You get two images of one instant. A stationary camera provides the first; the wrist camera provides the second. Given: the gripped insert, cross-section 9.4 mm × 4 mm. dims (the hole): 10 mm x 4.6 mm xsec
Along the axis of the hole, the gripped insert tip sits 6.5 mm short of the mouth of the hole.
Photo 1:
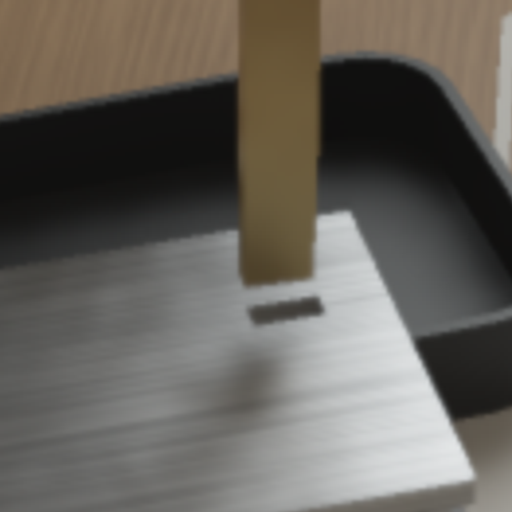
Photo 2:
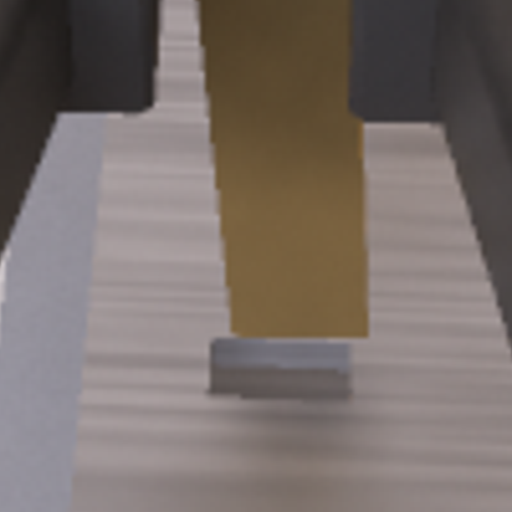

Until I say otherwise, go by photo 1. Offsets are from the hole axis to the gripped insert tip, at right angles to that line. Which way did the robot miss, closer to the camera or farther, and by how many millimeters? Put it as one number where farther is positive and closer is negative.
-1.2 mm
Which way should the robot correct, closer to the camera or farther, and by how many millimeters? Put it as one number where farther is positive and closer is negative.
+1.2 mm
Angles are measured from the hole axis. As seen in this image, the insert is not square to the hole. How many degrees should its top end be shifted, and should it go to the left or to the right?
3 degrees, to the left
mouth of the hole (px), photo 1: (286, 310)
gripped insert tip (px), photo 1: (276, 275)
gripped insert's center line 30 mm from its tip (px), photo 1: (278, 69)
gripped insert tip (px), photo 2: (300, 311)
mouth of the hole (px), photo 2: (280, 369)
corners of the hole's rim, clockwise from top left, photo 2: (211, 336), (351, 342), (350, 402), (208, 396)
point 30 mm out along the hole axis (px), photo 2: (284, 133)
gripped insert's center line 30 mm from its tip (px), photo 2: (283, 58)
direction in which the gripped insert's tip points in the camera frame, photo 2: [0.06, 0.69, 0.72]
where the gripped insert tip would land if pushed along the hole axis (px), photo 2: (299, 357)
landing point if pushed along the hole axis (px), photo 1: (278, 316)
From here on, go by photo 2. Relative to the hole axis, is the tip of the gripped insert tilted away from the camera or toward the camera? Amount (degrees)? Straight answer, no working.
0 deg
